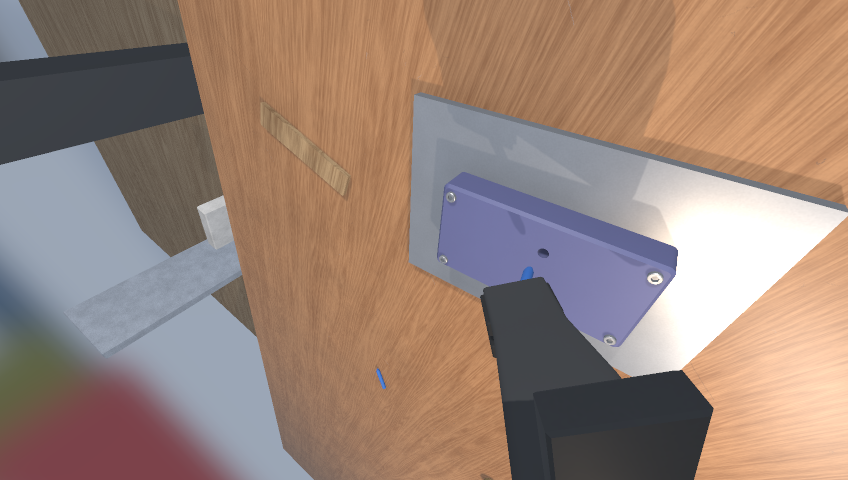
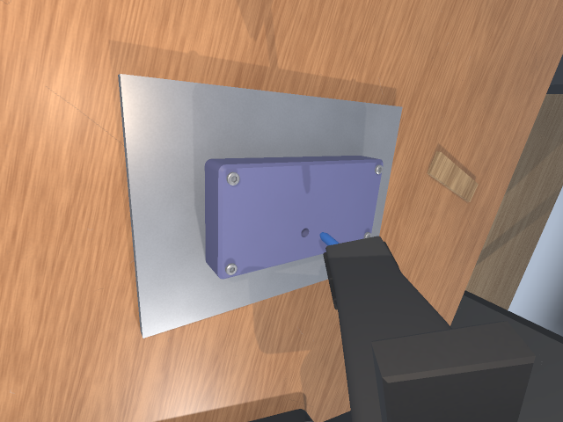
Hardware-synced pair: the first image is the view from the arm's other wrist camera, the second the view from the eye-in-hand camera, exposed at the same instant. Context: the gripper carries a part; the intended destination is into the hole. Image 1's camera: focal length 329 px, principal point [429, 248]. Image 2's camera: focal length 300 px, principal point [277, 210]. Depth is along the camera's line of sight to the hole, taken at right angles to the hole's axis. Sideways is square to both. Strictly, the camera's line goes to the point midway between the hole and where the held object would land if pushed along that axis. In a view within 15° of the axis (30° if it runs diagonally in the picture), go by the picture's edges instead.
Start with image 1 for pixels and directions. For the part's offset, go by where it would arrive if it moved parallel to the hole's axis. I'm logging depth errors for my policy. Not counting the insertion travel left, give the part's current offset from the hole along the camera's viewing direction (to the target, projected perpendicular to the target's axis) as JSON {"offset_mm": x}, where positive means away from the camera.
{"offset_mm": 3}

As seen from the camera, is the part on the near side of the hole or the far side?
far

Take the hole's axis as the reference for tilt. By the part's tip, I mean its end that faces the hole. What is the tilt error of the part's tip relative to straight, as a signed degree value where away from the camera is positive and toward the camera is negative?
+7°

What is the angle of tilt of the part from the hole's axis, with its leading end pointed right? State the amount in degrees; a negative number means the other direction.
-8
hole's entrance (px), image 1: [543, 253]
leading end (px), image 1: [529, 268]
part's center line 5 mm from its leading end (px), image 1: [527, 275]
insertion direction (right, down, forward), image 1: [0.55, -0.52, 0.66]
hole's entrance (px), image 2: [305, 232]
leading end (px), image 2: [322, 234]
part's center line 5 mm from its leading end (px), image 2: [327, 239]
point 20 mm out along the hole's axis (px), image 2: [331, 247]
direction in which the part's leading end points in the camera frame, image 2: [-0.41, -0.39, 0.83]
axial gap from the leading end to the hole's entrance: 11 mm
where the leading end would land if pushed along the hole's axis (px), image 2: [308, 227]
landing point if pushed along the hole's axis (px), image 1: [537, 256]

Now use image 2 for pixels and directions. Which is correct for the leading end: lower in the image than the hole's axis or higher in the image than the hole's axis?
higher

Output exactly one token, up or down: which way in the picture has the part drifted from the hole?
up
